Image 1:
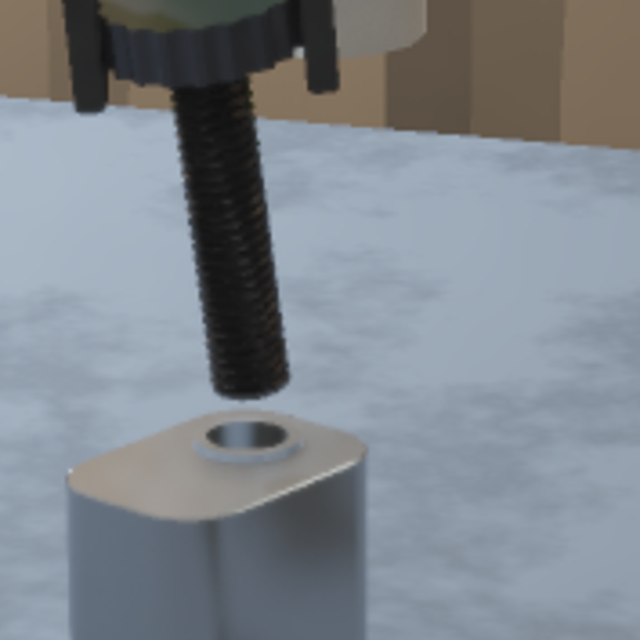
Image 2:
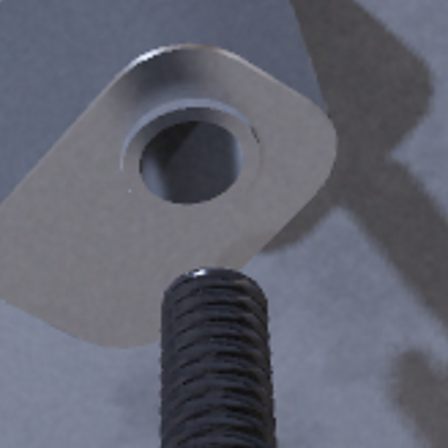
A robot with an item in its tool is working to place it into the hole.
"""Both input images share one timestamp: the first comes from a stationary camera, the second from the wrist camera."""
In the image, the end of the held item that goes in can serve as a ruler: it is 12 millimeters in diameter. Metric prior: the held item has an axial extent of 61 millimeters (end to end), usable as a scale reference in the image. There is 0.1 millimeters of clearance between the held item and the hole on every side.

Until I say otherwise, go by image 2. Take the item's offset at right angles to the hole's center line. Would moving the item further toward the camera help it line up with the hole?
Yes

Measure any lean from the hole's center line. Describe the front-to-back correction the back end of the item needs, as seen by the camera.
Leaning toward the camera

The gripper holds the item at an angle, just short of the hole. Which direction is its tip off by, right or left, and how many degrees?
Right, 7 degrees

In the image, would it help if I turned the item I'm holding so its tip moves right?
No
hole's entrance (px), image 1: (247, 435)
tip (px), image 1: (251, 384)
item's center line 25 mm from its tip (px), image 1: (229, 227)
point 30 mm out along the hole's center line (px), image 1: (245, 243)
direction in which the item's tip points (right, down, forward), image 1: [0.15, 0.91, 0.39]
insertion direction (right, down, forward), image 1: [0.03, 0.95, 0.32]
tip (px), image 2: (213, 300)
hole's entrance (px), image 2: (191, 163)
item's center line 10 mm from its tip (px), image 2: (216, 386)
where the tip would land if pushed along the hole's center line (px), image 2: (200, 222)
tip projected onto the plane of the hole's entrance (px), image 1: (252, 457)

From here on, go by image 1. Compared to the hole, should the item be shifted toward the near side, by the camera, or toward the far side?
Toward the far side, 9.2 mm.

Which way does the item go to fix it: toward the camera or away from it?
Away from the camera, 9.2 mm.
